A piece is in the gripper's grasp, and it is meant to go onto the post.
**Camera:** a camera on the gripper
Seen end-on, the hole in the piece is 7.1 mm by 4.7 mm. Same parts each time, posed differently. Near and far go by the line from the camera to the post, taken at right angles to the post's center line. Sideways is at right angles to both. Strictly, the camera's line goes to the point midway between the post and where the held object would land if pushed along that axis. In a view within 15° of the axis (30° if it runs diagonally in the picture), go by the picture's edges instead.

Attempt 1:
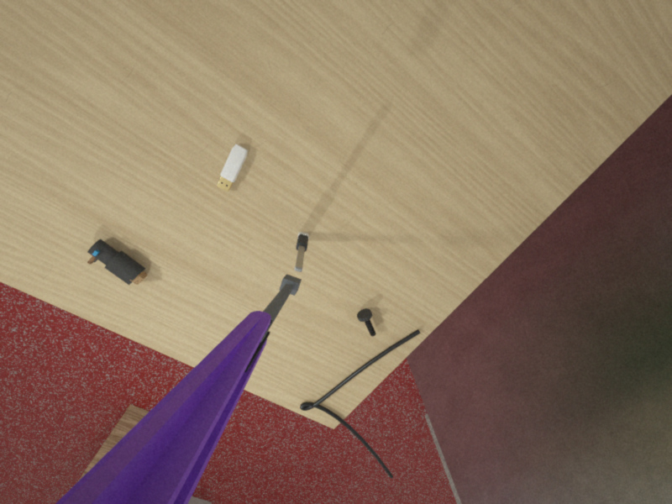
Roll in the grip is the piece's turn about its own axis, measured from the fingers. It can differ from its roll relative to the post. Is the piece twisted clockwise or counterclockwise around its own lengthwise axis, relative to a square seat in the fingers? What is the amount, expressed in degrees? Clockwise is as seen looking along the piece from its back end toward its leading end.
clockwise, 6.4°

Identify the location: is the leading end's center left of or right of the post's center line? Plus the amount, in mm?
left, 3.4 mm

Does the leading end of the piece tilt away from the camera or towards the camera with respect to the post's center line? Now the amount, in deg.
away, 7.7°

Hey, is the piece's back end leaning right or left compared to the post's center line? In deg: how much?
left, 10.1°
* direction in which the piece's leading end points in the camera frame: [0.10, -0.23, 0.97]

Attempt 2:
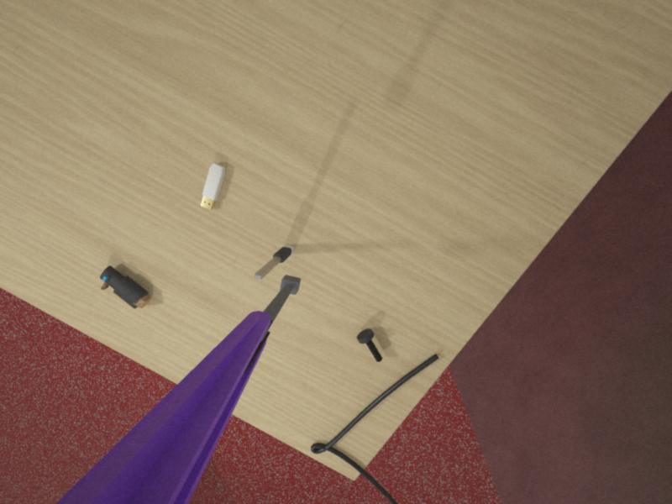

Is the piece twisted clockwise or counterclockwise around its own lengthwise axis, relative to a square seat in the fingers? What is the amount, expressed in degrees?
0.0°

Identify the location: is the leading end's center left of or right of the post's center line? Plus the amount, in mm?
right, 28.3 mm

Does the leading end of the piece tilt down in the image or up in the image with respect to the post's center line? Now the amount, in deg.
down, 1.6°

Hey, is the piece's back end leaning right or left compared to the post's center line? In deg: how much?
right, 1.9°
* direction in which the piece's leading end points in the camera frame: [0.10, -0.23, 0.97]

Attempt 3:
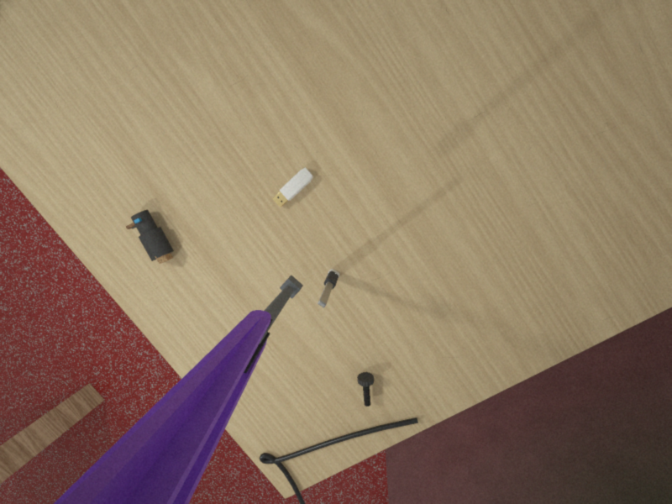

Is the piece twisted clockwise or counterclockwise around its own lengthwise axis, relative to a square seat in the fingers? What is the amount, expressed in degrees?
clockwise, 29.0°

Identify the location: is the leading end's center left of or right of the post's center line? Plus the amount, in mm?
left, 27.9 mm

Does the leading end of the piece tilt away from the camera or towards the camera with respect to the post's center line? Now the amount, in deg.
0.0°

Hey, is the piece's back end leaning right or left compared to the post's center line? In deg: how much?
0.0°
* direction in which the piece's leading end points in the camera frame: [0.11, -0.21, 0.97]

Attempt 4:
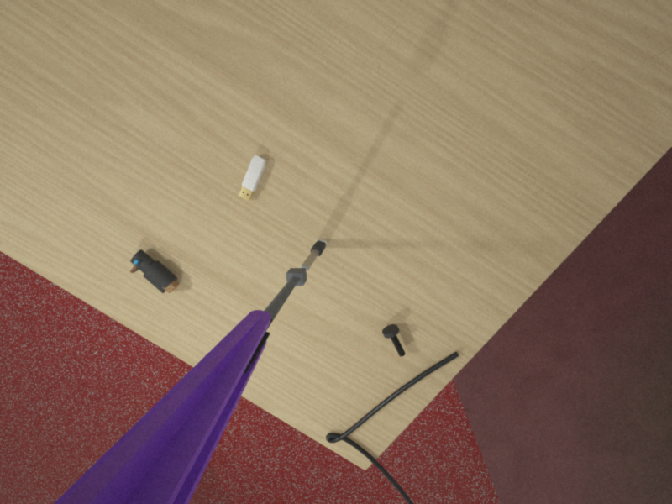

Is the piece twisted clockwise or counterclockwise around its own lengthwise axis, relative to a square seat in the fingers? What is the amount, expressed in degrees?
counterclockwise, 16.1°

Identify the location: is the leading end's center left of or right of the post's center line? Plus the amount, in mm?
left, 1.3 mm

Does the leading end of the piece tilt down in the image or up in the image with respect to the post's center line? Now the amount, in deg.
up, 3.7°

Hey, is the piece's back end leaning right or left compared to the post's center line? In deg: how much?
left, 3.1°
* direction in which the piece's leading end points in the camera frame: [0.17, -0.32, 0.93]

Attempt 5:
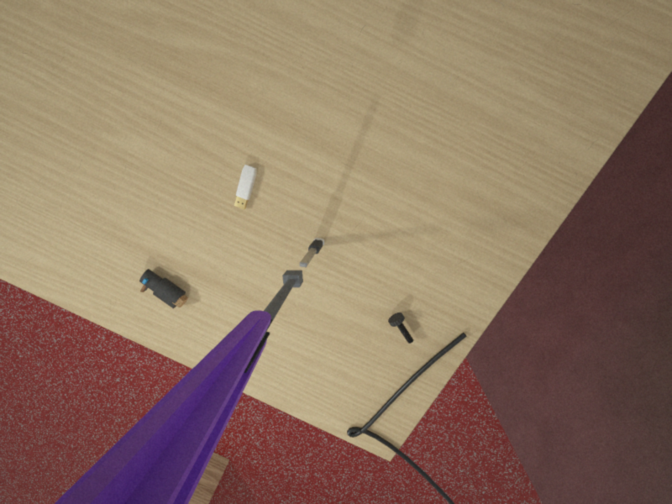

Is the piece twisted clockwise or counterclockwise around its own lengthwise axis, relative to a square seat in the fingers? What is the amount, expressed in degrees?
counterclockwise, 15.1°

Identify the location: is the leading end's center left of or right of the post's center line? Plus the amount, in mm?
left, 1.0 mm

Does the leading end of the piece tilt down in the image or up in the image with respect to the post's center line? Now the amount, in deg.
up, 2.2°

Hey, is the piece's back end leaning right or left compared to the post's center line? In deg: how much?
left, 1.1°
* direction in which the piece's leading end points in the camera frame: [0.13, -0.30, 0.95]

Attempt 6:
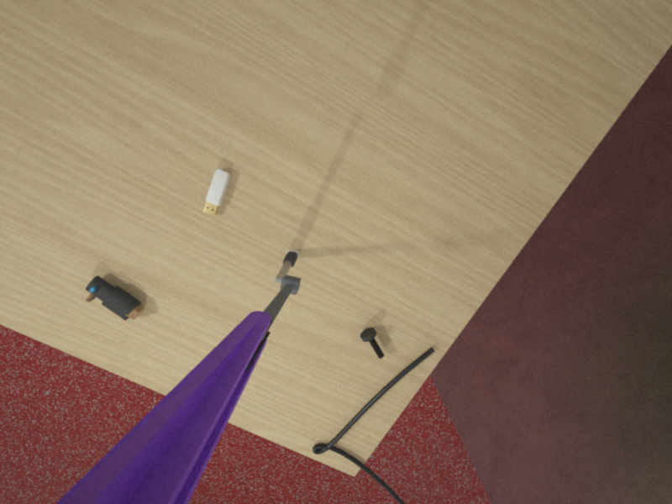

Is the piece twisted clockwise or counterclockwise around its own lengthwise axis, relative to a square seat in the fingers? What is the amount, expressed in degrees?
0.0°

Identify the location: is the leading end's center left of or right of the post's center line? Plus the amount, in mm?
right, 10.1 mm

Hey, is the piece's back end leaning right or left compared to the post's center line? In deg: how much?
left, 5.5°
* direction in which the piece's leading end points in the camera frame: [0.10, -0.23, 0.97]

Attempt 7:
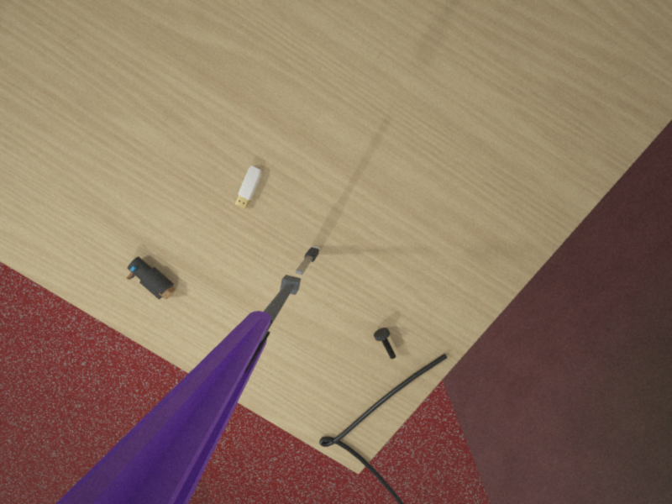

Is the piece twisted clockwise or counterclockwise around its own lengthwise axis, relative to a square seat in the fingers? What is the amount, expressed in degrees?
0.0°

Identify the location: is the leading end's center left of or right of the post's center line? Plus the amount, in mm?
0.0 mm

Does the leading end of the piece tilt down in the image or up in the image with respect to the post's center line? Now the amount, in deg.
0.0°

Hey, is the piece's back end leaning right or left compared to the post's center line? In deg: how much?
0.0°
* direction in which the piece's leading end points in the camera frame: [0.10, -0.23, 0.97]

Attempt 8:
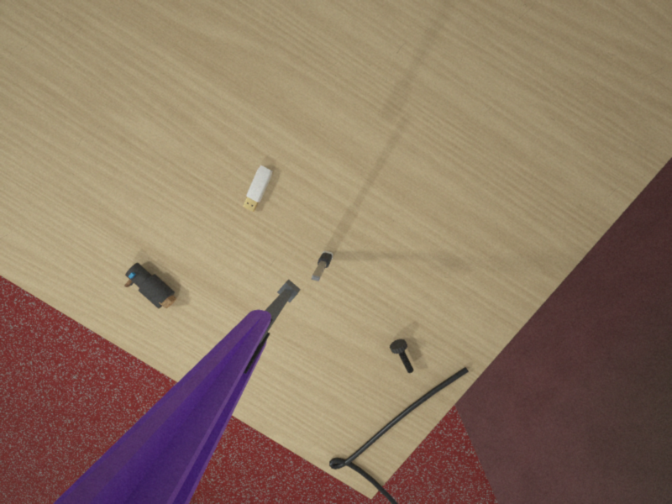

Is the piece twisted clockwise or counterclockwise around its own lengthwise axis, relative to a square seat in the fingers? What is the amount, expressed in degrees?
clockwise, 28.2°

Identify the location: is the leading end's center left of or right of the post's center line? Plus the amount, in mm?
left, 19.2 mm

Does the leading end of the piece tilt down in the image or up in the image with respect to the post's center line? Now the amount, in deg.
down, 2.1°

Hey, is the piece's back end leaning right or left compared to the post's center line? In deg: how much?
right, 0.5°
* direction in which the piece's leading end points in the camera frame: [0.08, -0.16, 0.98]
